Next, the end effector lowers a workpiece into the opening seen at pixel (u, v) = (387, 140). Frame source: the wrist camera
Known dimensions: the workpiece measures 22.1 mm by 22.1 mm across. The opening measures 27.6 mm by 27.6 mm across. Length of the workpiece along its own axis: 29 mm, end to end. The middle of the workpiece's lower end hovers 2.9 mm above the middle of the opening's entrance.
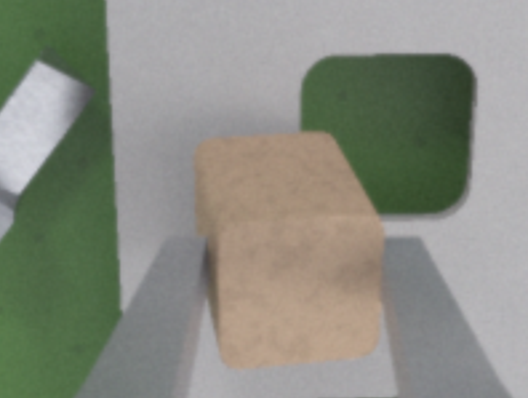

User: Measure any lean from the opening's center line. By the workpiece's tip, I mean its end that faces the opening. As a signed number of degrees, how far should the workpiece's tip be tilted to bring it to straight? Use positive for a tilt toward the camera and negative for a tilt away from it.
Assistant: -6°

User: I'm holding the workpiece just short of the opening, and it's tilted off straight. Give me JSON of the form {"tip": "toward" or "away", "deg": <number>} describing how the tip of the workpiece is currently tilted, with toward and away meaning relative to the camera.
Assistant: {"tip": "toward", "deg": 6}

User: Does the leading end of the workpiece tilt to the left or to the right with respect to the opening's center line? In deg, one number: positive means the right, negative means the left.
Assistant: -5

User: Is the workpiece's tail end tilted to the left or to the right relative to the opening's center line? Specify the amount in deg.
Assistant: 5 degrees right

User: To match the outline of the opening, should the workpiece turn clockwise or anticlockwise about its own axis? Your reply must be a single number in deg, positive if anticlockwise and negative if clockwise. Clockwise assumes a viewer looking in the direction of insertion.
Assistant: 0

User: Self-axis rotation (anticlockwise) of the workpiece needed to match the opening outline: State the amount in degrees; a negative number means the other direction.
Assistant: 0
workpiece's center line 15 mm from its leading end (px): [282, 245]

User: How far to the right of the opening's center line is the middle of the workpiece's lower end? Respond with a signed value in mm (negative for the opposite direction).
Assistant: -21

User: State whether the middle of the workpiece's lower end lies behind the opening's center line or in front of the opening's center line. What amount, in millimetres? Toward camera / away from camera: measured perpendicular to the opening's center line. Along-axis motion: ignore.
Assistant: 2 mm behind

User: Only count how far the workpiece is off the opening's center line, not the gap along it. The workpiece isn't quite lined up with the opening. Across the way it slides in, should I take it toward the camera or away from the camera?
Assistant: toward
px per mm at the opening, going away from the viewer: 6.0

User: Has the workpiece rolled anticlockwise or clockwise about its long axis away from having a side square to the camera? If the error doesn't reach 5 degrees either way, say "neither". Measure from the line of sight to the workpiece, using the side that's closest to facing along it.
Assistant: clockwise
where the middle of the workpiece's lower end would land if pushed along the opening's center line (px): [264, 193]
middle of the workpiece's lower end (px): [265, 200]
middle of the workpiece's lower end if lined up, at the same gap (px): [390, 146]
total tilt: 7 degrees
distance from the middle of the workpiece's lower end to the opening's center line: 21 mm
